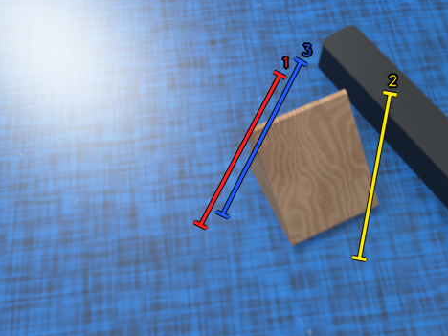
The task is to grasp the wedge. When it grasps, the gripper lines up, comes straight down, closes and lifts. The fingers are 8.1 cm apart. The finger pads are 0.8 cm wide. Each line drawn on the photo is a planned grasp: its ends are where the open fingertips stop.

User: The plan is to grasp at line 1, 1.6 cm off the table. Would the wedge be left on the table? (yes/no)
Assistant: yes
